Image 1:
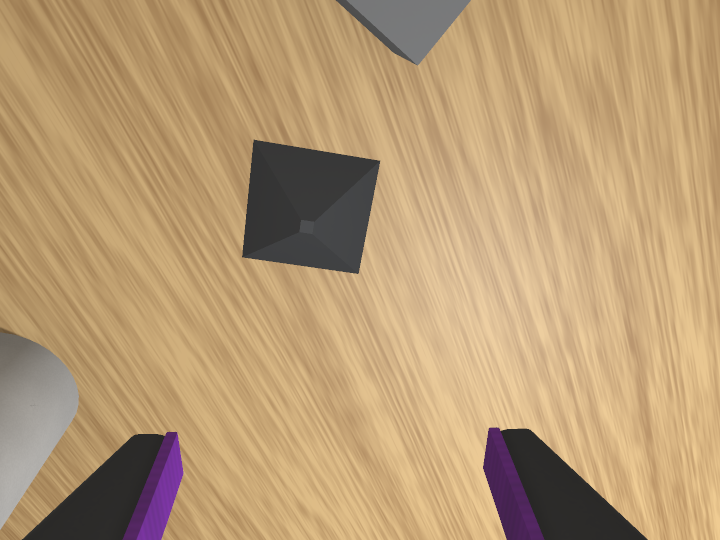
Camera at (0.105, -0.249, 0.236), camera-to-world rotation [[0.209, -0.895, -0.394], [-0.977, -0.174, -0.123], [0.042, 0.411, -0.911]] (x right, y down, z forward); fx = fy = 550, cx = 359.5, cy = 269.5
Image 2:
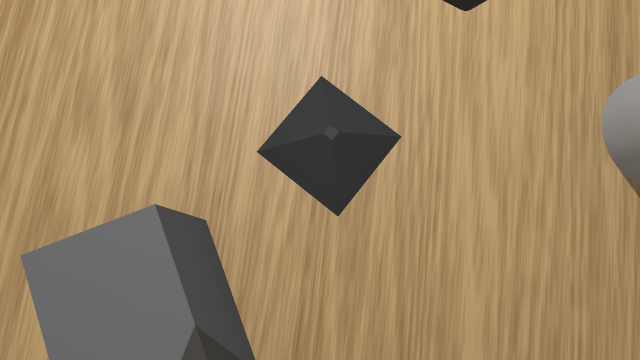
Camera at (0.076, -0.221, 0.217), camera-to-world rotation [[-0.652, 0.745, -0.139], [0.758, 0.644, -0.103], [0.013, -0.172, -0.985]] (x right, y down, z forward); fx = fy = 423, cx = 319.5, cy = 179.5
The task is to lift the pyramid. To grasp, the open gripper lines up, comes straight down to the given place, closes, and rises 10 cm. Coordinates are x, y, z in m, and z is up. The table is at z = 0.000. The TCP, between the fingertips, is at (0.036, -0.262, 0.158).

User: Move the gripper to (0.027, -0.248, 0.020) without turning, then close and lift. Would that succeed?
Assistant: No

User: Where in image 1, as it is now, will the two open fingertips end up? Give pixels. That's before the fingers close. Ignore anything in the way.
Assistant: (228, 225) and (362, 225)

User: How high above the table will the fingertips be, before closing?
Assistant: 0.020 m

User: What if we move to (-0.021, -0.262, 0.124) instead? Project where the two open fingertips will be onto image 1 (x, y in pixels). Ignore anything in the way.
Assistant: (196, 520) and (393, 516)

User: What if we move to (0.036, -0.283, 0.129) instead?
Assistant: (303, 374) and (537, 372)

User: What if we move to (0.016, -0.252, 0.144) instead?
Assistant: (138, 470) and (394, 466)

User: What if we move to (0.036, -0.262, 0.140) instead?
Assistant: (203, 390) and (464, 387)
